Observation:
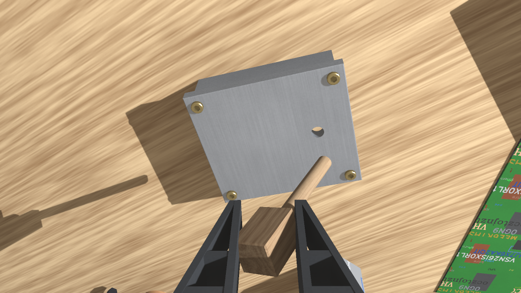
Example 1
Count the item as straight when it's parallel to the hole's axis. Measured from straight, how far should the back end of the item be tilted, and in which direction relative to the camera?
8.8°, away from the camera
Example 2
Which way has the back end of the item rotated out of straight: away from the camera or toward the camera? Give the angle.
Toward the camera, 8.8°
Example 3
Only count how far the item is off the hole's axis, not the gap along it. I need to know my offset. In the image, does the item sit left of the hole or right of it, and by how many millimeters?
Right of it, 2 mm
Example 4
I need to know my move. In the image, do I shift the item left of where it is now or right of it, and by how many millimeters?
Left of it, 2 mm
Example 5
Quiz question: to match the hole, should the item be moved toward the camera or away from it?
Away from it
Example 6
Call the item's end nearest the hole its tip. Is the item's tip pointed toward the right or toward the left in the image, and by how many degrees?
Toward the right, 24.5°
